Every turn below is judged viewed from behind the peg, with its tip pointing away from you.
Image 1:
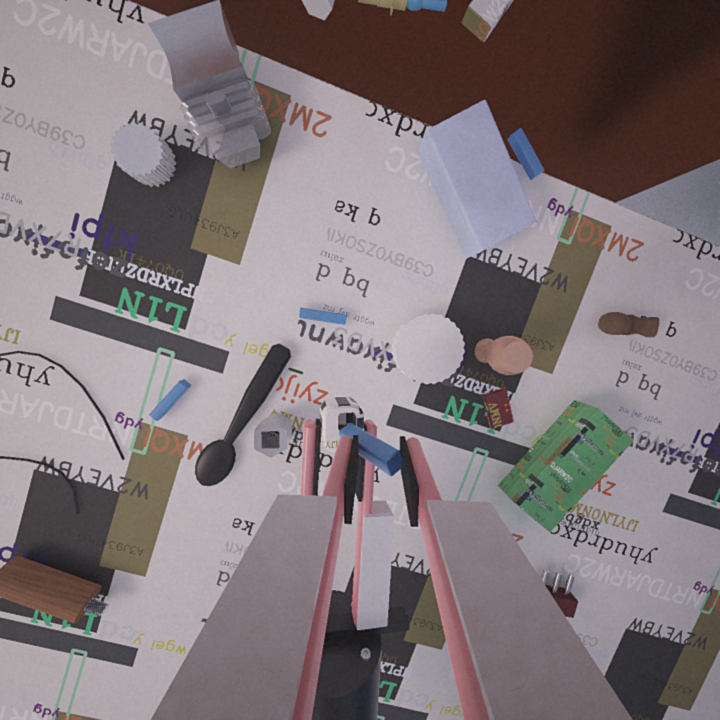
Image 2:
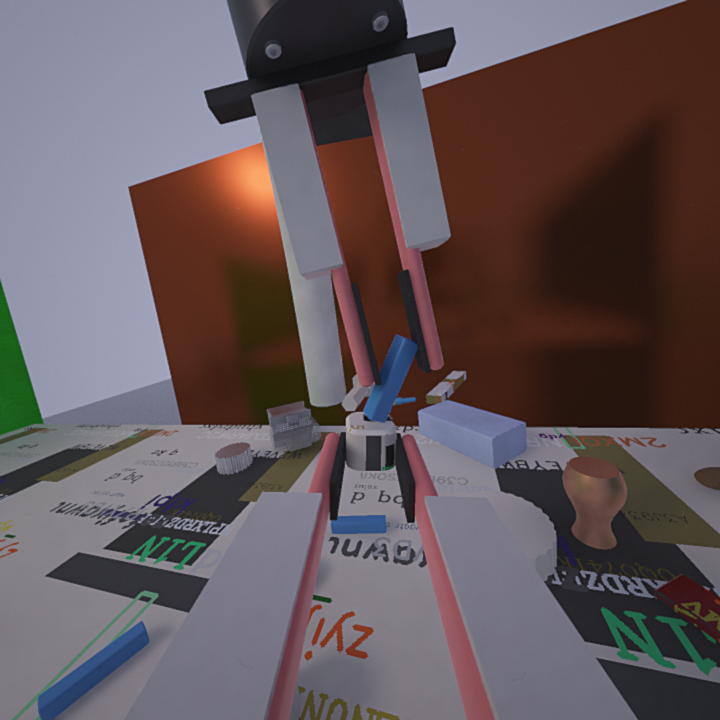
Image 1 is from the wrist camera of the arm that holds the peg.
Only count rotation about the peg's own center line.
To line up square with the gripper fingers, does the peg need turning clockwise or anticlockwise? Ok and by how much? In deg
clockwise, 24°
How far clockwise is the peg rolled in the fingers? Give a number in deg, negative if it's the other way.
-24
